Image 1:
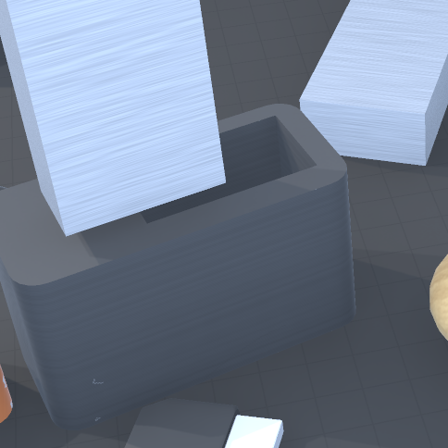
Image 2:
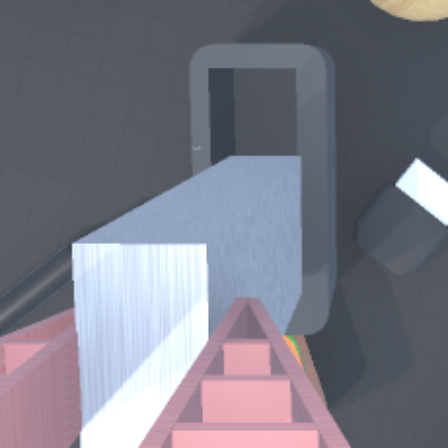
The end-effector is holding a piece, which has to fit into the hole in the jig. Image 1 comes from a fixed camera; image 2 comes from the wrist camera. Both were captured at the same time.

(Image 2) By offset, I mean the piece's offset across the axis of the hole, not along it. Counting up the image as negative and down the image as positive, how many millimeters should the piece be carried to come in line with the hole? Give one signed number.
-22 mm
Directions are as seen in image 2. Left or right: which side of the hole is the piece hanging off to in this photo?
right
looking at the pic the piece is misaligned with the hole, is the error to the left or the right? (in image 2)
to the right
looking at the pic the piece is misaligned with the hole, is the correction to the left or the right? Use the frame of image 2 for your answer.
to the left
